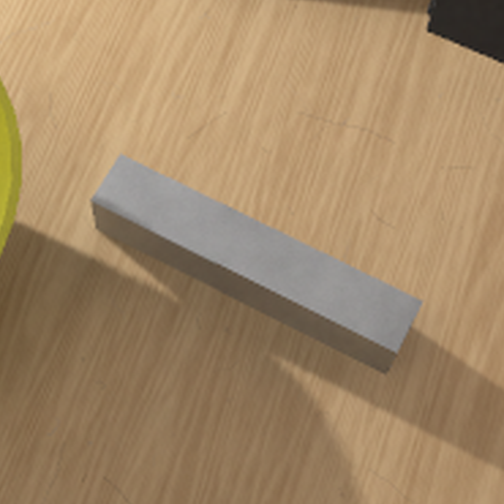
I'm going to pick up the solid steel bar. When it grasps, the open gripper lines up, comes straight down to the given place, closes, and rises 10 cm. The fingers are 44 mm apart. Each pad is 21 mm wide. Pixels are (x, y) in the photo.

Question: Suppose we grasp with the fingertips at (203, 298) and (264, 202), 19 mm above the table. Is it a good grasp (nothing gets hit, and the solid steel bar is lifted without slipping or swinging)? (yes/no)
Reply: yes
